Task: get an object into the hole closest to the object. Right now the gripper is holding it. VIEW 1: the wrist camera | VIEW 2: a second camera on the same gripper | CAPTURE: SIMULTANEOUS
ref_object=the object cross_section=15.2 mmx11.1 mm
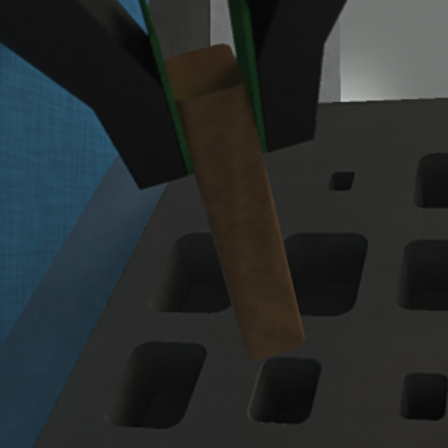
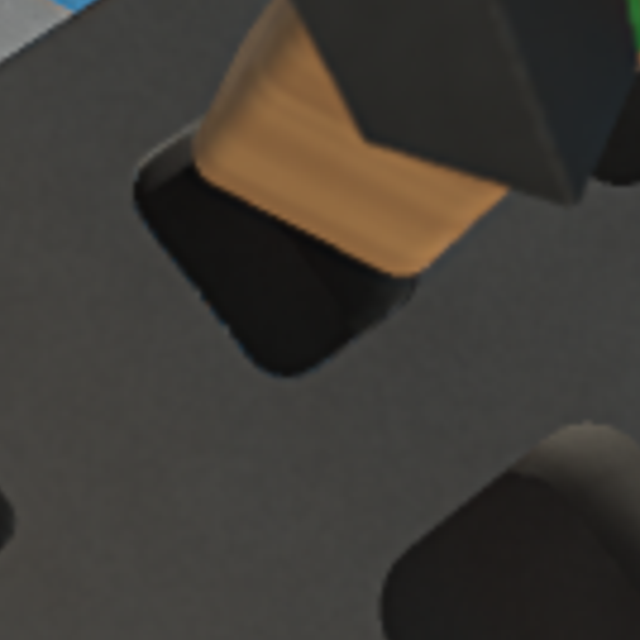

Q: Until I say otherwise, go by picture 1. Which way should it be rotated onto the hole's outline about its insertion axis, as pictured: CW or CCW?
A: CW
